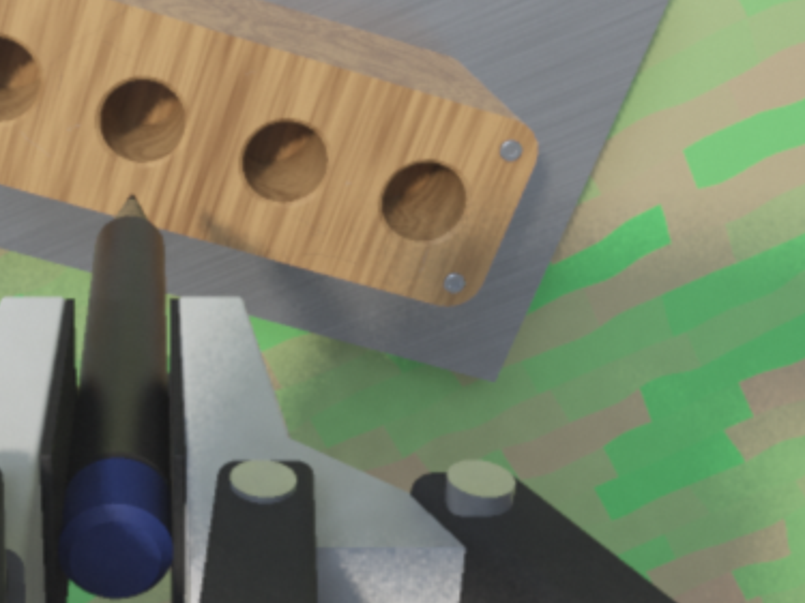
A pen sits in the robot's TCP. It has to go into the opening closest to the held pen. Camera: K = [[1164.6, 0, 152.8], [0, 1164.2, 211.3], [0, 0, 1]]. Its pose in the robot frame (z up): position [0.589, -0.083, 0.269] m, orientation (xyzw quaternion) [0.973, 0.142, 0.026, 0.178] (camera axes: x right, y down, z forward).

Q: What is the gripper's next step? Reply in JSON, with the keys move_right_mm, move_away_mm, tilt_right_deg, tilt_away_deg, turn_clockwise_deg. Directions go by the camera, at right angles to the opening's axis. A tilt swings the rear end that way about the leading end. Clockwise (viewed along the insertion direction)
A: {"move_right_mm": 1.2, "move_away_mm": -0.8, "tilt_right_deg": 0, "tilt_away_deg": 0, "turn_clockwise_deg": 0}
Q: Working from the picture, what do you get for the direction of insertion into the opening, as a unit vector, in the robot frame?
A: [0.00, 0.00, -1.00]
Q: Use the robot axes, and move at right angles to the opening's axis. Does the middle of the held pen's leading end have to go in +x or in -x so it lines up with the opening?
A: +x
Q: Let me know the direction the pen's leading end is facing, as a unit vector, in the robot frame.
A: [0.00, 0.00, -1.00]
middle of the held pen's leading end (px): (132, 196)
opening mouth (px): (142, 122)
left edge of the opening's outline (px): (99, 121)
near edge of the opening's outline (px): (144, 80)
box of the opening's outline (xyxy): [99, 80, 185, 163]
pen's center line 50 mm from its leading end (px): (125, 351)
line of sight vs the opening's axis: 16°
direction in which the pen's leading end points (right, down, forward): [0.00, -0.35, 0.94]
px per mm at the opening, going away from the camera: 5.3
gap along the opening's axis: 37.1 mm
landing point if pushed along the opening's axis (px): (135, 126)
